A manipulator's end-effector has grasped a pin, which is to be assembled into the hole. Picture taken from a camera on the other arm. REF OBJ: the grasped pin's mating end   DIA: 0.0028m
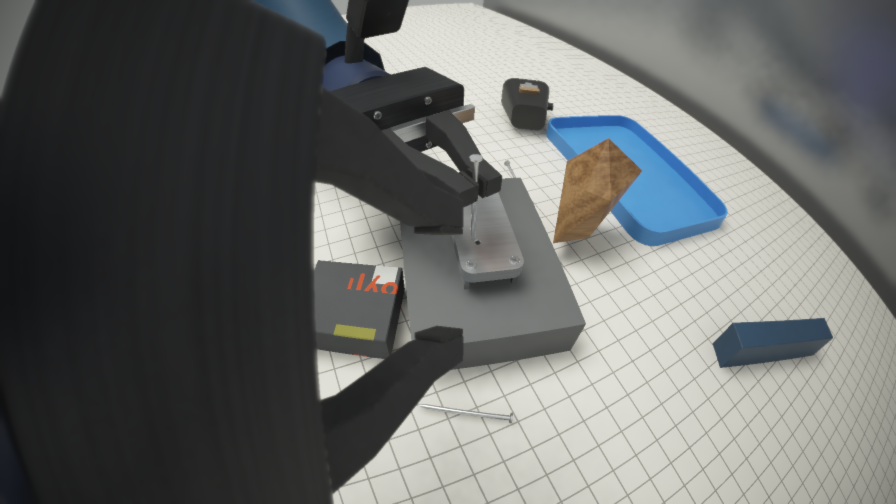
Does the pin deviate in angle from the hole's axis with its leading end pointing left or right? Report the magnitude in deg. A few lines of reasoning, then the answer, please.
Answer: Leading end at (472, 241)
50 mm back along its center line: (475, 160)
If it were straight, that would be at (479, 165)
The difference has a component of 4.1 px left
At about 2.15 px/mm, that's 4.1 / 2.15 = 1.9 mm
Its rear end leans asin(1.9 / 50) = 2° that way, so its leading end points right
So: 2 degrees right

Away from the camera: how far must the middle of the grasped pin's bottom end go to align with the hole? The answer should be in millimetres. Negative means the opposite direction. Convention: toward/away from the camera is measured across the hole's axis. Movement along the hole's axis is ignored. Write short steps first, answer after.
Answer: Leading end at (472, 241), hole at (477, 242)
Gap along the axis ≈ 3.3 mm
Pushed straight in, it lands at (472, 245)
Its miss has a component of 3.6 px closer to the camera
Scale that way ≈ 1.29 px/mm
Offset = 3.6 / 1.29 = 2.8 mm
So: 2.8

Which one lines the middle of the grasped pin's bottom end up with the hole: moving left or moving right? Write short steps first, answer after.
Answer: Leading end at (472, 241), hole at (477, 242)
Gap along the axis ≈ 3.3 mm
Pushed straight in, it lands at (472, 245)
Its miss has a component of 5.0 px left
Scale that way ≈ 1.79 px/mm
Offset = 5.0 / 1.79 = 2.8 mm
So: right

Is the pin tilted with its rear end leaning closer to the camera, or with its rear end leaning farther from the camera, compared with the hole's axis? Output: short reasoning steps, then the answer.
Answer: If it were straight, the pin would be seen about 44° from end-on
It's seen about 49° from end-on
Its rear end leans 49 - 44 = 5° farther from the camera, so its leading end points closer to the camera
So: farther

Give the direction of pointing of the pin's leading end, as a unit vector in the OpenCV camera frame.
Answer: [0.01, 0.74, 0.68]

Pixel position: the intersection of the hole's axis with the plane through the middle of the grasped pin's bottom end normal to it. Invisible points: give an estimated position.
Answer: (478, 238)
